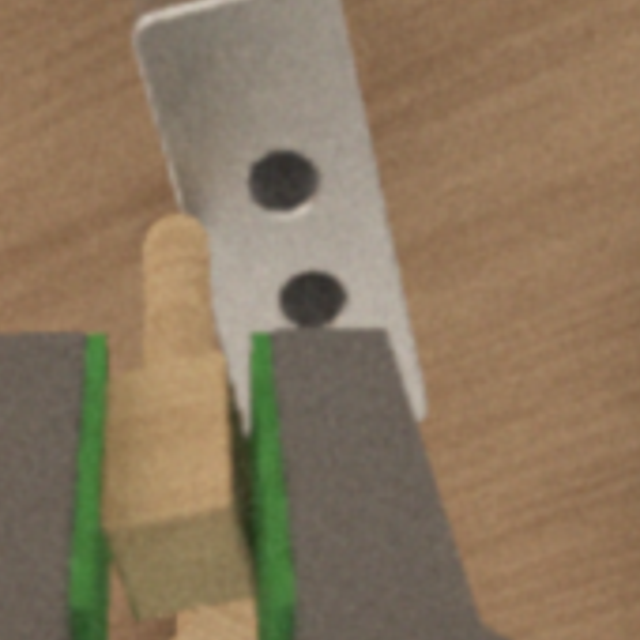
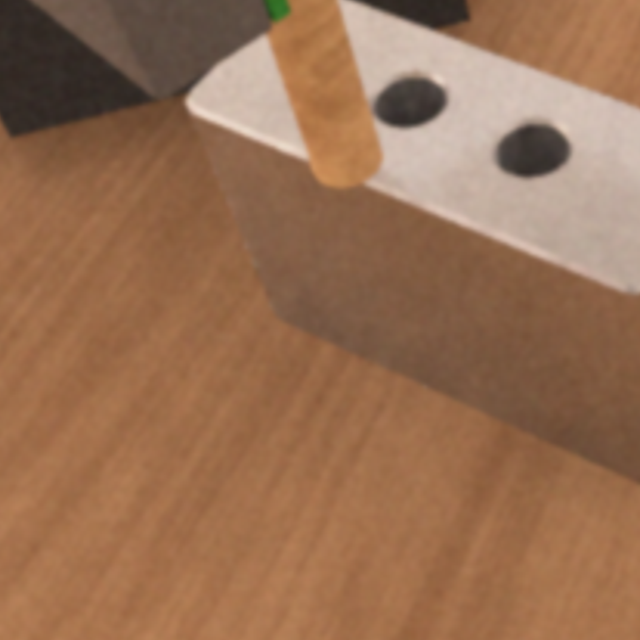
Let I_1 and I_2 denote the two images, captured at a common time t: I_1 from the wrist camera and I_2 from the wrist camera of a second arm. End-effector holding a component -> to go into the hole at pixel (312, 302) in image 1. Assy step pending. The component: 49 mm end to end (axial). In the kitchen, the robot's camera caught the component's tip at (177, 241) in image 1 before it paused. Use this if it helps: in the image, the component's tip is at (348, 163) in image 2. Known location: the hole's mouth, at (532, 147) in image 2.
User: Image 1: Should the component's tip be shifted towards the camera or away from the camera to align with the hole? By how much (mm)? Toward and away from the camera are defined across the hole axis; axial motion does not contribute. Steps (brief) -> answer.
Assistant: Image 1: leading end at (177, 241), hole at (312, 302)
Image 2: leading end at (348, 163), hole at (532, 147)
Let g be the gap along the axis, d the offset away from image 1's camera, and s the offset to the right in image 1
s ≈ -12.7 mm
In image 1 it looks -7.7 mm out along the axis: 0.51 g + 0.86 d + 0.06 s = -7.7
In image 2 it looks 1.4 mm out along the axis: 0.69 g - 0.55 d + 0.46 s = 1.4
Solving: g = 2.8 mm, d = -9.7 mm
=> Away, 9.7 mm
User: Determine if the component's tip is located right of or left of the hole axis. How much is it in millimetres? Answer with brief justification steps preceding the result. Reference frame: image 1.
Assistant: Leading end at (177, 241), hole at (312, 302)
Gap along the axis ≈ 2.8 mm
Pushed straight in, it lands at (177, 228)
Its miss has a component of 128.5 px left
Scale that way ≈ 10.1 px/mm
Offset = 128.5 / 10.1 = 12.7 mm
=> Left, 12.7 mm
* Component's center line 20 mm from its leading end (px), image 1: (179, 351)
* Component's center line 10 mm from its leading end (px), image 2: (322, 82)
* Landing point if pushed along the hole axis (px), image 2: (355, 184)
